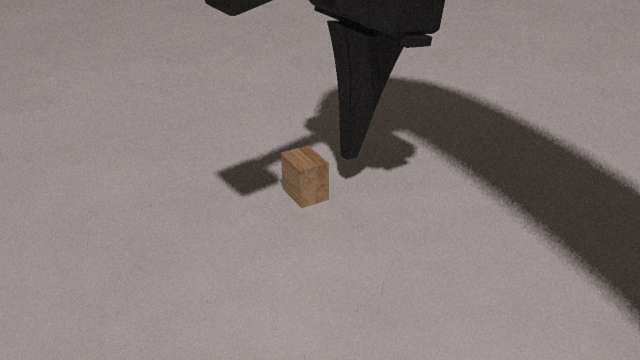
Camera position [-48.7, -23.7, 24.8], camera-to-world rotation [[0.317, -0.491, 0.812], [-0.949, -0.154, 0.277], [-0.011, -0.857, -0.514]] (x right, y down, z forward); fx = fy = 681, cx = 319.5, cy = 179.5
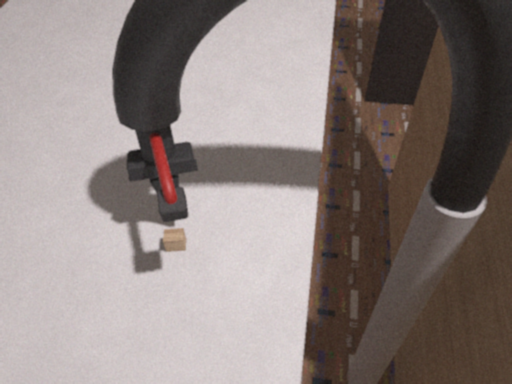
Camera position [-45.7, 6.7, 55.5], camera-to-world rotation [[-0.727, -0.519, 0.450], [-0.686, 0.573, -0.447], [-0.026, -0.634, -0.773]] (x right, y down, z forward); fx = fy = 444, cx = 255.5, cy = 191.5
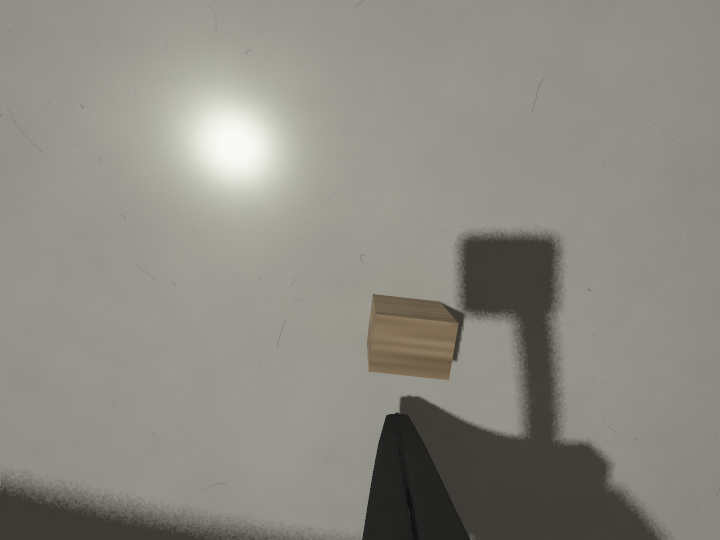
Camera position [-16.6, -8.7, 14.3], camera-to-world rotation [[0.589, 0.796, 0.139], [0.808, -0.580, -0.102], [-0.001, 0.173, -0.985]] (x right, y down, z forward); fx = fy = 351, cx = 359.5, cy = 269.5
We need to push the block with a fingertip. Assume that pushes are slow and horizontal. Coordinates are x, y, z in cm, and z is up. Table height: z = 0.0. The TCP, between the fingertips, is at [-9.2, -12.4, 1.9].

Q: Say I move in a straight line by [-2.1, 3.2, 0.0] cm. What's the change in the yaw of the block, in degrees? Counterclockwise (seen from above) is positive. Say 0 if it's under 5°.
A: 44

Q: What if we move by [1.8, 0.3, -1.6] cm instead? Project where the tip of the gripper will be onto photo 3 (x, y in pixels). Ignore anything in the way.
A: [422, 426]

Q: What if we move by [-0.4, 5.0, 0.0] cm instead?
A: [500, 342]

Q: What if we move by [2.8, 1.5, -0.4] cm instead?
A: [465, 445]

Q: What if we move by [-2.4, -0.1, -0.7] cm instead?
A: [356, 366]

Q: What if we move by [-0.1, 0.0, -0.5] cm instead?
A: [393, 411]

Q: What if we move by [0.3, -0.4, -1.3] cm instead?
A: [390, 412]
